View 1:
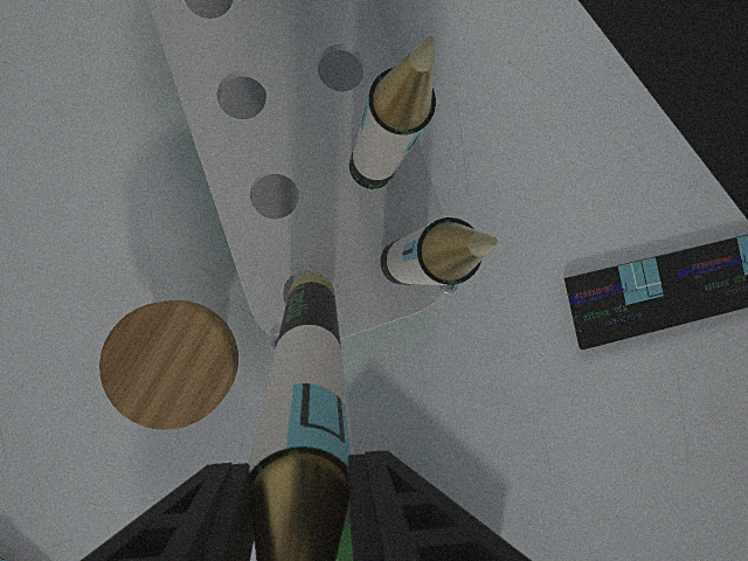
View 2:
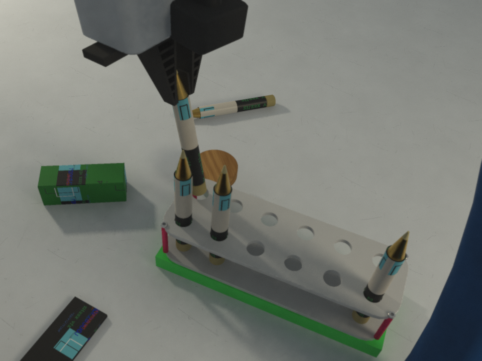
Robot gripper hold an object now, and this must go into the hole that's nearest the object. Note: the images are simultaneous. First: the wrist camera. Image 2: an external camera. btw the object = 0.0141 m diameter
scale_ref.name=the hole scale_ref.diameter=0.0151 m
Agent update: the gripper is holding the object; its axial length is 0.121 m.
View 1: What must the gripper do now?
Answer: Swing the object's tail end 14° up in the image, pivoting on its leading end. Shift the object 1.7 mm left. Then push it straight in.
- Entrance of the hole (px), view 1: [306, 293]
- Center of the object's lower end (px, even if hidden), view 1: [311, 294]
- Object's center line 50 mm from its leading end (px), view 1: [308, 356]
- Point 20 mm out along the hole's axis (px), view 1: [305, 295]
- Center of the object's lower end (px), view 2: [198, 191]
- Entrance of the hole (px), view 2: [200, 193]
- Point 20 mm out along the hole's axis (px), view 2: [200, 178]
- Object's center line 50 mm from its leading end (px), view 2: [189, 144]
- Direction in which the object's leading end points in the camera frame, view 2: [0.10, 0.77, 0.63]
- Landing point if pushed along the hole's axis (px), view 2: [198, 194]
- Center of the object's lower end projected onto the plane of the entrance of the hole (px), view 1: [312, 294]
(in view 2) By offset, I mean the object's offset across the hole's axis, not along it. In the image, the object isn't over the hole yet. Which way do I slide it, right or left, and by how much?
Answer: Right, 1.4 mm
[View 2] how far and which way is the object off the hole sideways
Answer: 1.4 mm left
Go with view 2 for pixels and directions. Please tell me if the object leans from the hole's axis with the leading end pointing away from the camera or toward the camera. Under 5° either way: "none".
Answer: Toward
